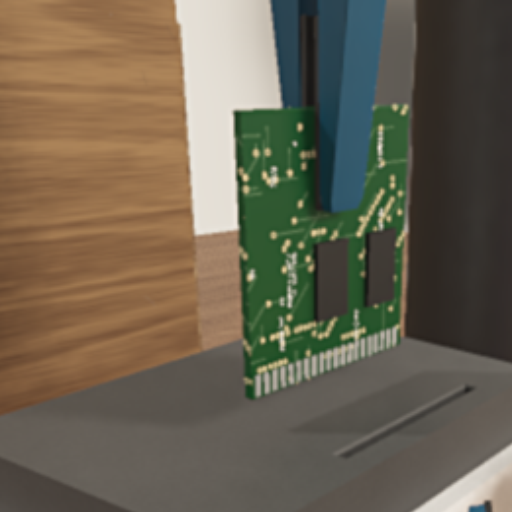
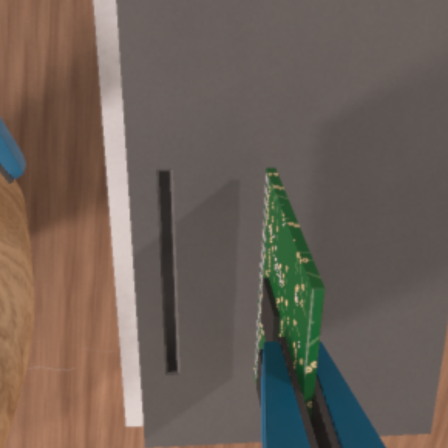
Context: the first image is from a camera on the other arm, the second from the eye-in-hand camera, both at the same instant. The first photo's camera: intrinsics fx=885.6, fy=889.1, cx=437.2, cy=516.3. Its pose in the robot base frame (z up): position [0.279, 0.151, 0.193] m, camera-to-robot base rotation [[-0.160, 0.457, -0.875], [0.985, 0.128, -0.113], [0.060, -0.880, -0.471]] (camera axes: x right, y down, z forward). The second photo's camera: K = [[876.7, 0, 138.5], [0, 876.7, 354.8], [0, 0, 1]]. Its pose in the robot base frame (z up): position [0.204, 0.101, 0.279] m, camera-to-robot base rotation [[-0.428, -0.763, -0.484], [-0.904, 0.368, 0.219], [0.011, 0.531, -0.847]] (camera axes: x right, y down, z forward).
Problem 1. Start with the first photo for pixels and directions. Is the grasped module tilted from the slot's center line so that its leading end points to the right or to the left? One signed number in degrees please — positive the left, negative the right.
0.0

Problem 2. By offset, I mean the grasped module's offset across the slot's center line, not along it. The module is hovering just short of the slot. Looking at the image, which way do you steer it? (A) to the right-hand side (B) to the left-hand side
A

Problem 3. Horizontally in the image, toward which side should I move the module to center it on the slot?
The right.

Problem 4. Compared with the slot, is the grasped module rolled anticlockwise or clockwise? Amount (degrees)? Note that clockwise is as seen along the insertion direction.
1.9° clockwise

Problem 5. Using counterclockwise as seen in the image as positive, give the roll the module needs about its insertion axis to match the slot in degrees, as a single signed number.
1.9

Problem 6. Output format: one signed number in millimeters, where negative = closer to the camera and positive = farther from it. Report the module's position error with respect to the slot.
8.0

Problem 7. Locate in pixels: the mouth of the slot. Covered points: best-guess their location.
(412, 417)

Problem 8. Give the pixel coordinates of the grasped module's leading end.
(329, 369)

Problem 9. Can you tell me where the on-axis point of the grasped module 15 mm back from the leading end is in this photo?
(330, 286)

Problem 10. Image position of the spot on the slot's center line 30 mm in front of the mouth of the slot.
(420, 244)

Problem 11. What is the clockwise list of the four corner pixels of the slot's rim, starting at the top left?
(336, 453), (465, 385), (474, 387), (346, 456)

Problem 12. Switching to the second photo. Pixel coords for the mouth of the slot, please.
(168, 279)

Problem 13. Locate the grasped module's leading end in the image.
(263, 278)

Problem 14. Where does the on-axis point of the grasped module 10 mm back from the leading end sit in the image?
(271, 305)

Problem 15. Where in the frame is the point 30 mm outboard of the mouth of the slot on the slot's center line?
(176, 366)

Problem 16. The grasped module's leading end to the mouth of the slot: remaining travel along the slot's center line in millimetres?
5.6 mm

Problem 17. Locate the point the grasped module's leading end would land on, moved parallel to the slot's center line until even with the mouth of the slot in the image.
(260, 264)

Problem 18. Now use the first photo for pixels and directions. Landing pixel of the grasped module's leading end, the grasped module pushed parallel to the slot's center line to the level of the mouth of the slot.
(329, 398)
